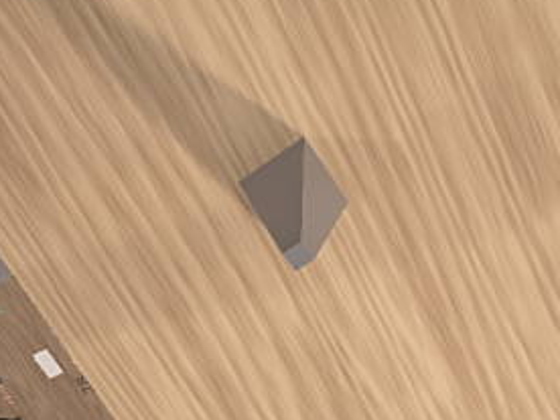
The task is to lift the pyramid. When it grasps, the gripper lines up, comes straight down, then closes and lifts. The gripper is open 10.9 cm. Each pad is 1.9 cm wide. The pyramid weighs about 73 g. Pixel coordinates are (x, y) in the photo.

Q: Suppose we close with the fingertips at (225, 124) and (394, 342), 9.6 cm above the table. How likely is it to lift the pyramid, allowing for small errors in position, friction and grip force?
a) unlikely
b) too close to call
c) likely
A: c
